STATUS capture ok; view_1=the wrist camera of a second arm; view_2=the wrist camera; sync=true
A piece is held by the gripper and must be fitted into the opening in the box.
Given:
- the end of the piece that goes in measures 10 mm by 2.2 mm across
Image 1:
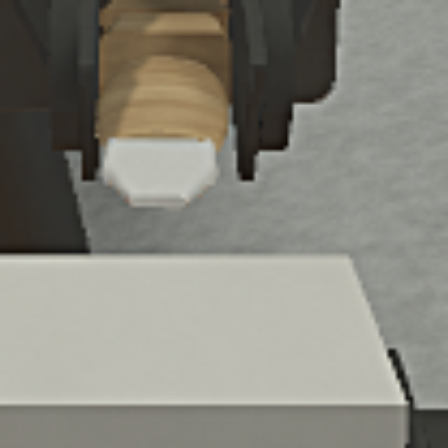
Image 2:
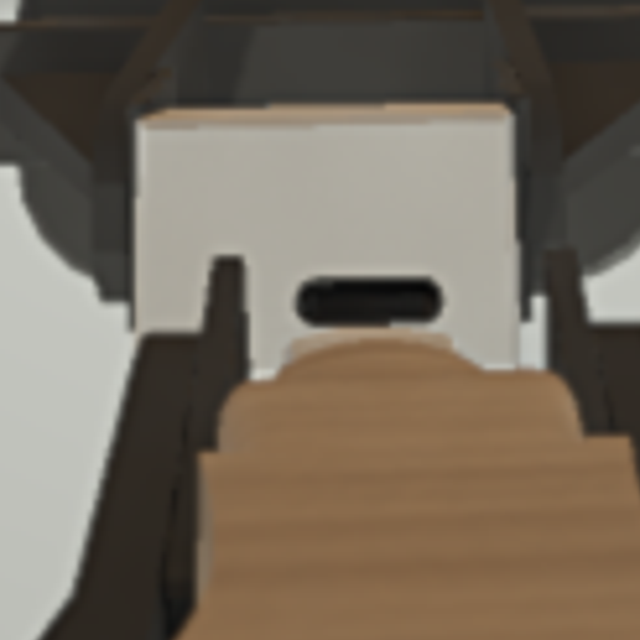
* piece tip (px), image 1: [157, 201]
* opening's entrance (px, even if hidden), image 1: [167, 331]
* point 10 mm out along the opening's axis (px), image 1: [161, 256]
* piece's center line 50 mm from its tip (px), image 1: [167, 24]
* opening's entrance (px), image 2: [369, 301]
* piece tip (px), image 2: [366, 336]
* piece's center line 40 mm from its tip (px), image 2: [416, 573]
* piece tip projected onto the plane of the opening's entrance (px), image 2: [371, 276]
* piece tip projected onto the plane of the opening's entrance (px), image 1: [169, 357]

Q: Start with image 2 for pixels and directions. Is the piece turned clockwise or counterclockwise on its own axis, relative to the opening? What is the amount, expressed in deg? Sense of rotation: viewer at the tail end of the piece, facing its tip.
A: 0°

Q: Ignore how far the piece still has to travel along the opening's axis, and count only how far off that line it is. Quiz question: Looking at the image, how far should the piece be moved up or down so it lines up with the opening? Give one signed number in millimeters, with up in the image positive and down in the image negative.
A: -2 mm

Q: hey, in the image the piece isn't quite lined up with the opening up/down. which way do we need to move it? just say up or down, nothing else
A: down

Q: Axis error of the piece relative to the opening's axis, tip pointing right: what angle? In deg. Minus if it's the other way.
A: -3

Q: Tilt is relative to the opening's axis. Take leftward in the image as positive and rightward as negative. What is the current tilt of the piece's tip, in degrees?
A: 3°

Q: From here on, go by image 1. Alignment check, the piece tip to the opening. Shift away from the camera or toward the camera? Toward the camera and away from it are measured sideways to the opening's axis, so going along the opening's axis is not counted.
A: toward
